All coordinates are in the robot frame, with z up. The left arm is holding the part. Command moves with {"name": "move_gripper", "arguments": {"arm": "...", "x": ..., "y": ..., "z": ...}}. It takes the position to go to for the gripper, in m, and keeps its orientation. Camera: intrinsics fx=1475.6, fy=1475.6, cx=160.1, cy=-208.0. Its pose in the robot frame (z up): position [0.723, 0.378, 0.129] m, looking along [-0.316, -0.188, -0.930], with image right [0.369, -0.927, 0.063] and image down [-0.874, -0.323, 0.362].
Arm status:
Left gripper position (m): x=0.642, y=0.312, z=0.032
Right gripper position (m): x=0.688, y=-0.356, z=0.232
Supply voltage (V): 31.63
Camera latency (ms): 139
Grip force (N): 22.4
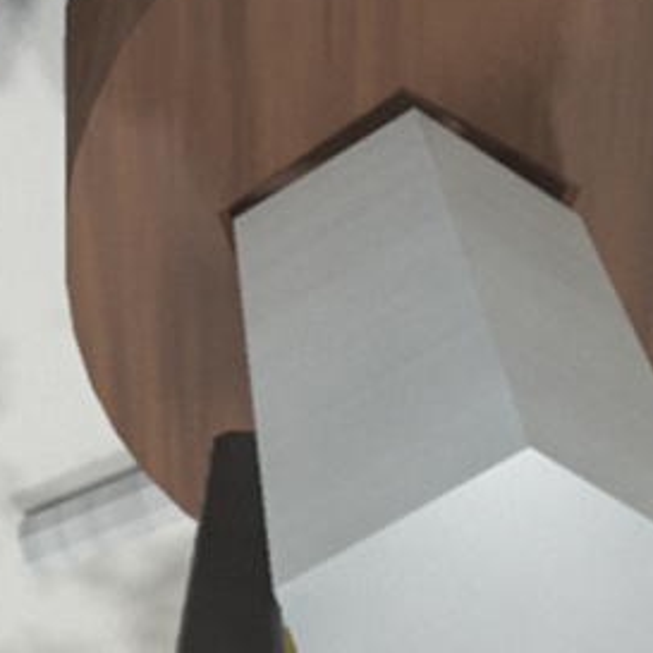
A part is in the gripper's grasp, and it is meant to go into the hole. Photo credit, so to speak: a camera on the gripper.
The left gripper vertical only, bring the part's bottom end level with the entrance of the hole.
{"name": "move_gripper", "arguments": {"arm": "left", "x": 0.642, "y": 0.312, "z": 0.029}}
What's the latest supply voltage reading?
31.63 V
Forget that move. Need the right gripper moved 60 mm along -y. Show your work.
Now at x=0.688, y=-0.356, z=0.232
Move by x=0.000, y=-0.060, z=0.000
x: 0.688 + 0.000 = 0.688
y: -0.356 - 0.060 = -0.416
z: 0.232 + 0.000 = 0.232
=> {"name": "move_gripper", "arguments": {"arm": "right", "x": 0.688, "y": -0.416, "z": 0.232}}
